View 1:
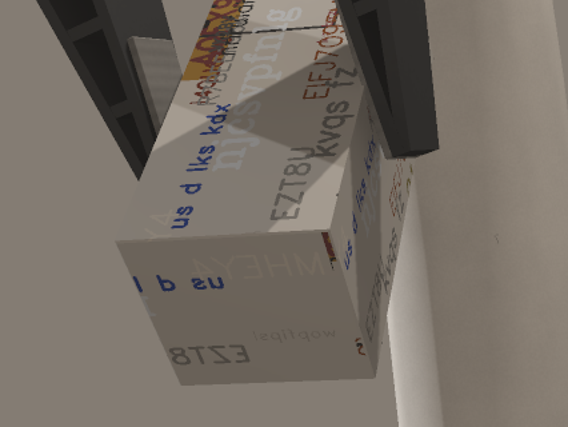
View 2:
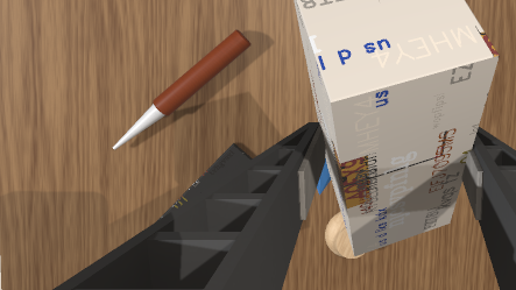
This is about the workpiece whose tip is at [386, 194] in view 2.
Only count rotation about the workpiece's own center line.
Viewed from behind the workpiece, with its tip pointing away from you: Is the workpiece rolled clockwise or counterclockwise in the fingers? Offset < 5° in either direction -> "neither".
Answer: counterclockwise
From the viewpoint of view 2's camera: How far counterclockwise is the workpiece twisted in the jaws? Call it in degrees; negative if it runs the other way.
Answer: +19.4
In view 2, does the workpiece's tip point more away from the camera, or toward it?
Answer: away
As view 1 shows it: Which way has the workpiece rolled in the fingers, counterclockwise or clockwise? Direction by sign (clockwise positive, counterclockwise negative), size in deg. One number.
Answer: +19.4
